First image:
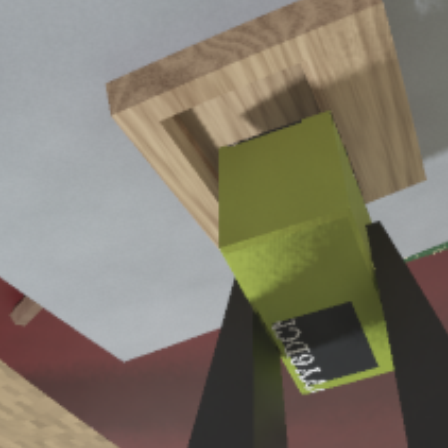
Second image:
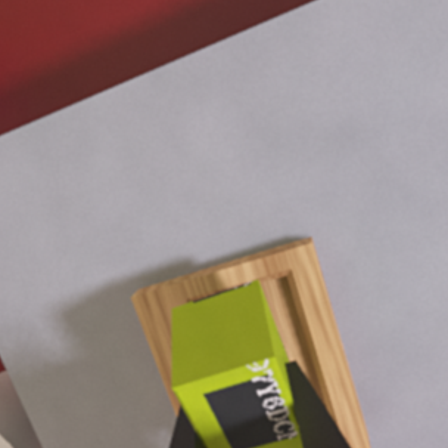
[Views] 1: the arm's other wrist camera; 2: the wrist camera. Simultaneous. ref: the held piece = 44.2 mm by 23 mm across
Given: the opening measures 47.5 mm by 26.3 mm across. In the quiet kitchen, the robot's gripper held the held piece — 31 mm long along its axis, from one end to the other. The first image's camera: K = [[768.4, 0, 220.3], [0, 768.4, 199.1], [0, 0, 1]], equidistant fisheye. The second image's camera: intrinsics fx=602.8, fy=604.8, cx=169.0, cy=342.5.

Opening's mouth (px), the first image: (273, 161)
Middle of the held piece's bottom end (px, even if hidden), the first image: (309, 207)
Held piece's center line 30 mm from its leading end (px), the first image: (323, 310)
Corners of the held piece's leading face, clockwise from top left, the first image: (225, 147), (325, 113), (382, 259), (294, 286)
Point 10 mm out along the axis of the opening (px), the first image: (286, 200)
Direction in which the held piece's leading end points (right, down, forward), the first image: [0.00, -0.62, 0.78]
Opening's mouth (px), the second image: (264, 367)
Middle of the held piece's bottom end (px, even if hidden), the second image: (241, 354)
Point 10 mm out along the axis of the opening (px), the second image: (262, 382)
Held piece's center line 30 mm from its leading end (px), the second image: (253, 437)
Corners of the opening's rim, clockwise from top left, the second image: (195, 303), (286, 277), (332, 429), (246, 447)
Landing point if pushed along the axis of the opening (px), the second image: (245, 343)
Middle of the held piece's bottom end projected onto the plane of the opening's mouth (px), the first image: (298, 176)
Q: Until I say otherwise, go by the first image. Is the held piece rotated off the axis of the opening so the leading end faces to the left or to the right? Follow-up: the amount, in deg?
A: Right, 7°
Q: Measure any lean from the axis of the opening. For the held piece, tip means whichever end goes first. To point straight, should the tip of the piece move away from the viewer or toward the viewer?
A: toward
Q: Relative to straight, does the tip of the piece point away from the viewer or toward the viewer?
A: away
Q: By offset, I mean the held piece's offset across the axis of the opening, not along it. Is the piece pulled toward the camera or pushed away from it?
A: pushed
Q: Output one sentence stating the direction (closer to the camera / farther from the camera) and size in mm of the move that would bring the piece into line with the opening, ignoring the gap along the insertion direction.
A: Move it 8 mm closer to the camera.
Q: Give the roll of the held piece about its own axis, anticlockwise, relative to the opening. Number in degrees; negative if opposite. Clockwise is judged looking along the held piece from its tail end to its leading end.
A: 1
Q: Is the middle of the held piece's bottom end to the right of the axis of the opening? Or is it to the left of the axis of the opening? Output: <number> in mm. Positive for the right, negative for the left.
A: 4
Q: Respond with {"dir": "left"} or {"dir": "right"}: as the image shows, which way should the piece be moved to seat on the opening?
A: {"dir": "left"}
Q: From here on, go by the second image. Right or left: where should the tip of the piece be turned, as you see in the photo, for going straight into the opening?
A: right
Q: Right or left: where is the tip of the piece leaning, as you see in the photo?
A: left
